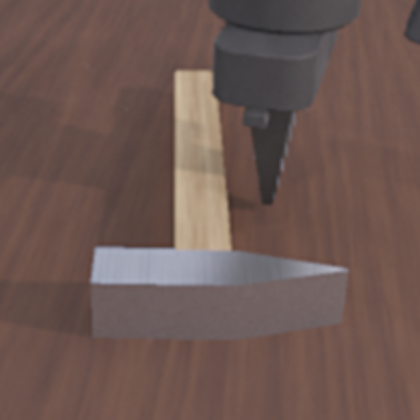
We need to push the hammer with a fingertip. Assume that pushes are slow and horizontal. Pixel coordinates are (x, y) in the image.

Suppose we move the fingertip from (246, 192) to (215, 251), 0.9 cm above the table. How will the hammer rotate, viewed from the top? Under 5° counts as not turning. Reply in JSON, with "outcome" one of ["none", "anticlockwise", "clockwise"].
{"outcome": "anticlockwise"}
